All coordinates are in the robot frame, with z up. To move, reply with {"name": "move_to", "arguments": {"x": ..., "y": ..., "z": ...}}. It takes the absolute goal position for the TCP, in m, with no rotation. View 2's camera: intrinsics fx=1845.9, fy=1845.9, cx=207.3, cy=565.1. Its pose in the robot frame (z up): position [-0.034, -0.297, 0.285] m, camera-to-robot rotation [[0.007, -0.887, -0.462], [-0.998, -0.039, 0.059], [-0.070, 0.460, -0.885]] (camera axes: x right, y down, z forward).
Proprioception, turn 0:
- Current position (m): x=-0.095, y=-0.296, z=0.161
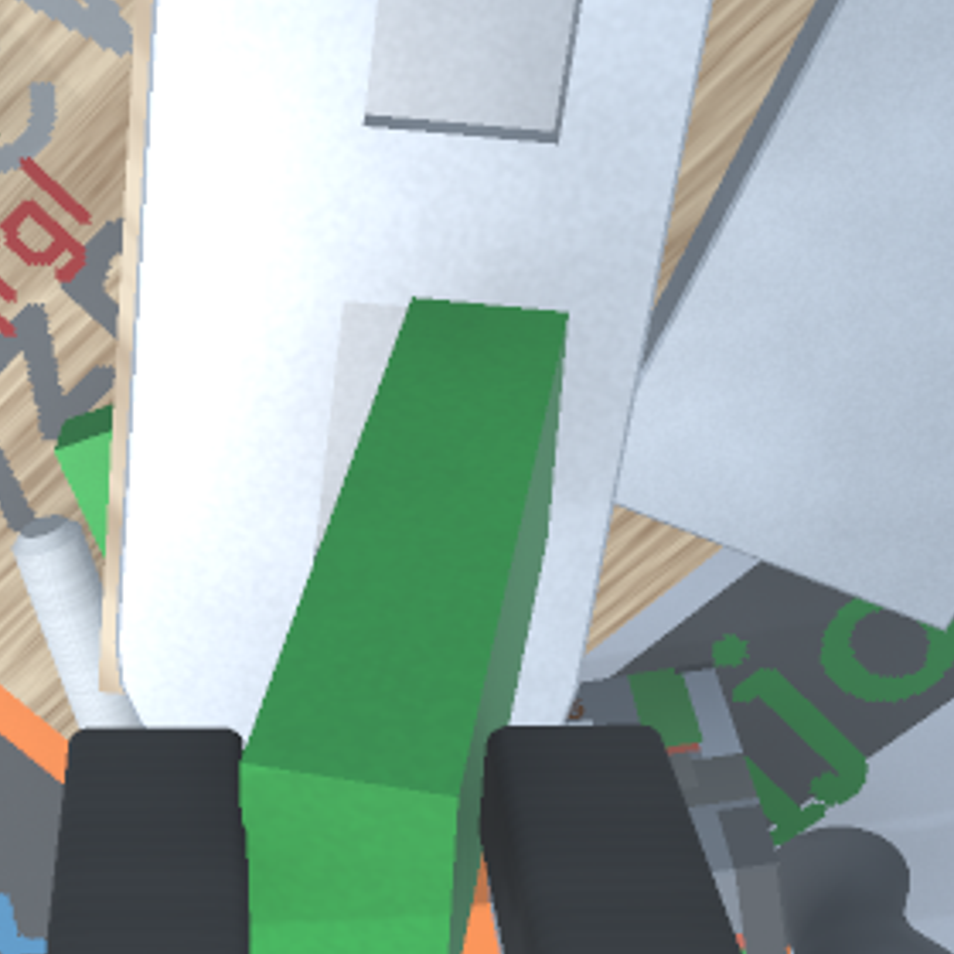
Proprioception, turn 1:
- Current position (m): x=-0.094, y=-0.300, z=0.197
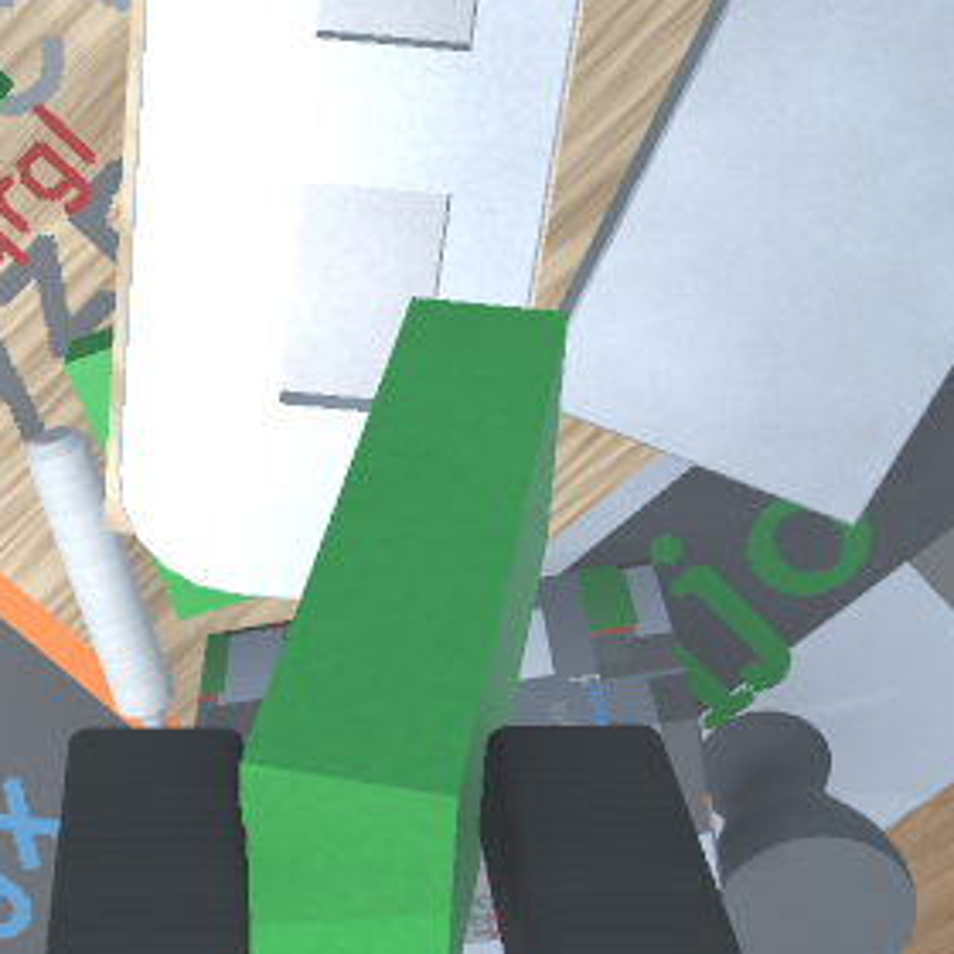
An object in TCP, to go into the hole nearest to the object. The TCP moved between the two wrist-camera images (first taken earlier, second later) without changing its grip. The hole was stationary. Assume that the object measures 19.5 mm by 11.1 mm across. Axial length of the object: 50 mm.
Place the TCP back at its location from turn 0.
{"name": "move_to", "arguments": {"x": -0.095, "y": -0.296, "z": 0.161}}

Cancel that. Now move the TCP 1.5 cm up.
{"name": "move_to", "arguments": {"x": -0.094, "y": -0.300, "z": 0.212}}
